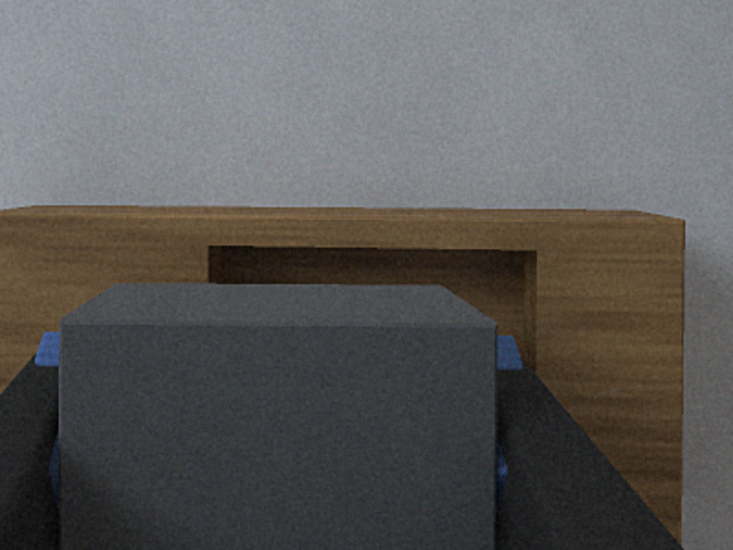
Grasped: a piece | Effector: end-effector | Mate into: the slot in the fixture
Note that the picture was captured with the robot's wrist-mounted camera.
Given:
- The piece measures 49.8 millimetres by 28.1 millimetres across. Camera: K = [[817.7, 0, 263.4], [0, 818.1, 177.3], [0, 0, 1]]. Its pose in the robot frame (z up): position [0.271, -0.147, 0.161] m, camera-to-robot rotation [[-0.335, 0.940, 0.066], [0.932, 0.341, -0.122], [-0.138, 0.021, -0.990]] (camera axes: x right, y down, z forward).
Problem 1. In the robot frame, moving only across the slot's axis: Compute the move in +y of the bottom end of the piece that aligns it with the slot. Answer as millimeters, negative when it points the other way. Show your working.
Move right ≈ 13.6 mm, along [-0.34, 0.94, 0.00]
Move down in the image ≈ -3.0 mm, along [0.94, 0.34, 0.00]
y: 13.6 × 0.94 + -3.0 × 0.34 = 11.8 mm
So: 11.8

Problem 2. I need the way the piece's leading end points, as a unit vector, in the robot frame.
[0.06, -0.10, -0.99]

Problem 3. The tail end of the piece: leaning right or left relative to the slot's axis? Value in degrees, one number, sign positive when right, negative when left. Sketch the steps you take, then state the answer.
Leading end at (277, 375)
30 mm back along its center line: (276, 437)
If it were straight, that would be at (246, 441)
The difference has a component of 30.1 px right
At about 8.45 px/mm, that's 30.1 / 8.45 = 3.6 mm
Its tail end leans asin(3.6 / 30) = 7° that way, so its leading end points left
So: 7

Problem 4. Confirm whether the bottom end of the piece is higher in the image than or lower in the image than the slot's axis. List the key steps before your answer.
Leading end at (277, 375), slot at (367, 344)
Gap along the axis ≈ 10.0 mm
Pushed straight in, it lands at (284, 359)
Its miss has a component of 18.2 px down in the image
Scale that way ≈ 6.05 px/mm
Offset = 18.2 / 6.05 = 3.0 mm
So: lower

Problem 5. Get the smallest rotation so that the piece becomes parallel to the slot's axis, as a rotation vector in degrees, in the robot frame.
[6, 3, 0]

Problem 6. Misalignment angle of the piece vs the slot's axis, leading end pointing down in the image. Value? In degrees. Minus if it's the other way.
1

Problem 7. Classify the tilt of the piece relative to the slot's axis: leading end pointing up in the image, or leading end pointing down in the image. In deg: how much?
1 deg down

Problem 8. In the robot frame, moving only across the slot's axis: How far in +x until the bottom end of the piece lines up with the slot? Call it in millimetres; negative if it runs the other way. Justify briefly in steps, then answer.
Move right ≈ 13.6 mm, along [-0.34, 0.94, 0.00]
Move down in the image ≈ -3.0 mm, along [0.94, 0.34, 0.00]
x: 13.6 × -0.34 + -3.0 × 0.94 = -7.4 mm
So: -7.4
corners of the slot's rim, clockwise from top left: (207, 245), (536, 250), (535, 447), (208, 432)
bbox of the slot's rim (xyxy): [207, 245, 536, 447]
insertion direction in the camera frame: [0.14, -0.02, 0.99]
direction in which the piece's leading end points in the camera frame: [0.02, 0.00, 1.00]
